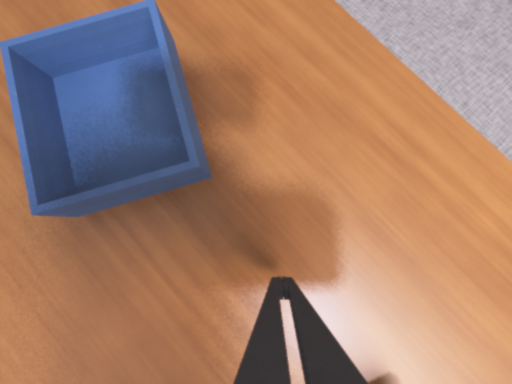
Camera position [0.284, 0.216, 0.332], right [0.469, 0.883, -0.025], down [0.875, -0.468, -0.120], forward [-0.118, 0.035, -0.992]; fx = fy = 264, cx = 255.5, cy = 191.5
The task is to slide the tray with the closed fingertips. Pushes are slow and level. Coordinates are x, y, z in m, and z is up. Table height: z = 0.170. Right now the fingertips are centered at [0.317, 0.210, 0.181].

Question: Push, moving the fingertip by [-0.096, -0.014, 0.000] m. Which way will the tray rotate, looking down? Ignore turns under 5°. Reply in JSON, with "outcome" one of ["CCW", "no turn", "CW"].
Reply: {"outcome": "CCW"}

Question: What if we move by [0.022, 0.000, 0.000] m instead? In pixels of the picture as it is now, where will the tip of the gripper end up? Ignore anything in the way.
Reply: [301, 318]
